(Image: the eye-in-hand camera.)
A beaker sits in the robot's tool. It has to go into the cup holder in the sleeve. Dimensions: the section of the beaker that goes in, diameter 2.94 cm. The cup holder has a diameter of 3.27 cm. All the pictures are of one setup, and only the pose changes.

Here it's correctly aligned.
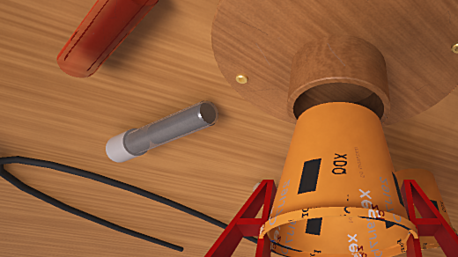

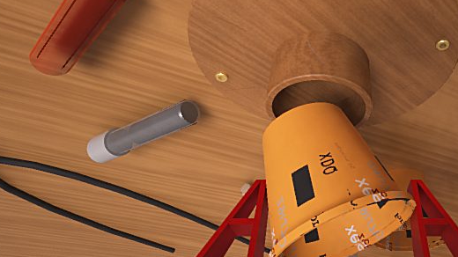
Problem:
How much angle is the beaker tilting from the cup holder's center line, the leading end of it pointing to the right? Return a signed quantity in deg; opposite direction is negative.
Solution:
-21
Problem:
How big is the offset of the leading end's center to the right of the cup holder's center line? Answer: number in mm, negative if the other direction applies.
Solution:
-4.6
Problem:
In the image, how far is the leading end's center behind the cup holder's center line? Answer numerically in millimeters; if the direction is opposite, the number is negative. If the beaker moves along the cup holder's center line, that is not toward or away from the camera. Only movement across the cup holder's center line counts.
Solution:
3.7
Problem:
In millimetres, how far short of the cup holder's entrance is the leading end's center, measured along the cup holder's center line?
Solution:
6.2 mm

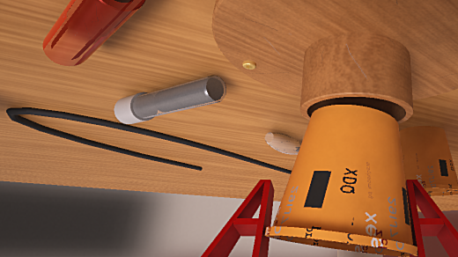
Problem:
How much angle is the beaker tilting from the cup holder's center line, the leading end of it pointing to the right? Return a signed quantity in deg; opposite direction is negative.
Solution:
5
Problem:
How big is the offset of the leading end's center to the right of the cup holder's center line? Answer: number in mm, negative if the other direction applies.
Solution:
-0.6
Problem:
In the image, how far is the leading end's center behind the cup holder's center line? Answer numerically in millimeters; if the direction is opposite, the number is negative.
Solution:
2.5
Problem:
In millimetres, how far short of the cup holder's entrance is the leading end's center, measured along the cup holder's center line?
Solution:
2.2 mm
